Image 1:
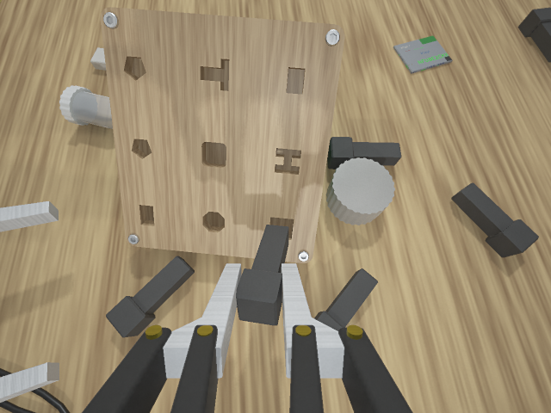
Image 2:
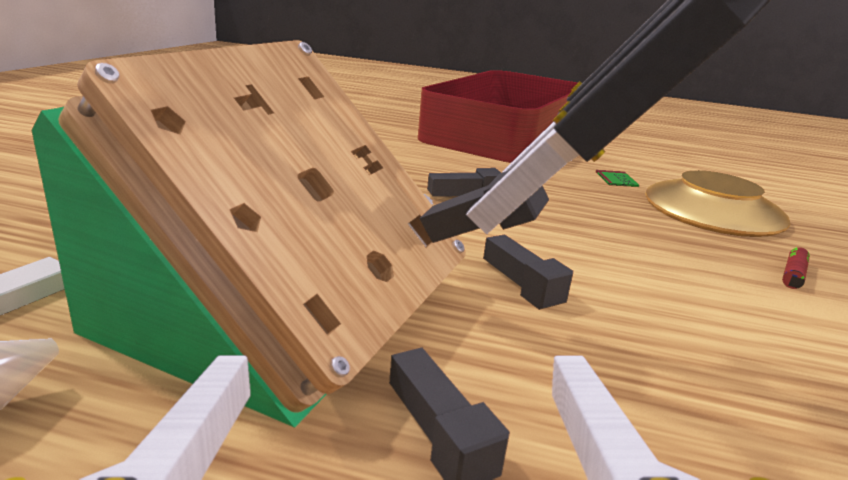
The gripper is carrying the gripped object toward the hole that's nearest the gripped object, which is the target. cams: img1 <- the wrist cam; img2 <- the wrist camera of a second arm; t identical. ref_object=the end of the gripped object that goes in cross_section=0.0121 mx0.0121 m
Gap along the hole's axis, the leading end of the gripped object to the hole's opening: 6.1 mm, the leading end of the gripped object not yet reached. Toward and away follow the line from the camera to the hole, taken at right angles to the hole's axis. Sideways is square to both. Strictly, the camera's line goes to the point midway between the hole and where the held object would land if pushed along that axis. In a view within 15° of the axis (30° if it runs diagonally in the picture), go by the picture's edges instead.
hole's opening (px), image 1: x=281, y=228
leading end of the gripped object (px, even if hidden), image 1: x=278, y=233
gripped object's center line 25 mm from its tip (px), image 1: x=268, y=266
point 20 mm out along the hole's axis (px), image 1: x=279, y=245
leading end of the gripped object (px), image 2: x=431, y=224
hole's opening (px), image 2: x=422, y=231
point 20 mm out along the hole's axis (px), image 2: x=455, y=206
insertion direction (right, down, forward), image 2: [-0.67, 0.50, 0.54]
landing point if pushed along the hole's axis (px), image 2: x=421, y=232
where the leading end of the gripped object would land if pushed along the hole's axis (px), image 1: x=278, y=228
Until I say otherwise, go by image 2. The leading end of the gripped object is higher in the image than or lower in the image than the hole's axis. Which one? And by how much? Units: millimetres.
0.0 mm
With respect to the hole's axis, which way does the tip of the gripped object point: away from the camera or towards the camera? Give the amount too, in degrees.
7° away
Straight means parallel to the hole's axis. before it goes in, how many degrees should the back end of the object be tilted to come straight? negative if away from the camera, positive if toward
-7°
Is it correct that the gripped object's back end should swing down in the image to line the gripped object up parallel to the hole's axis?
no
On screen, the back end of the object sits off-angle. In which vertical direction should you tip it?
Up
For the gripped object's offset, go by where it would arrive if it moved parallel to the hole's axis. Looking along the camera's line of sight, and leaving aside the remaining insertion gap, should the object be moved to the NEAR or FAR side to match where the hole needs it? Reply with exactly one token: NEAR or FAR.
FAR
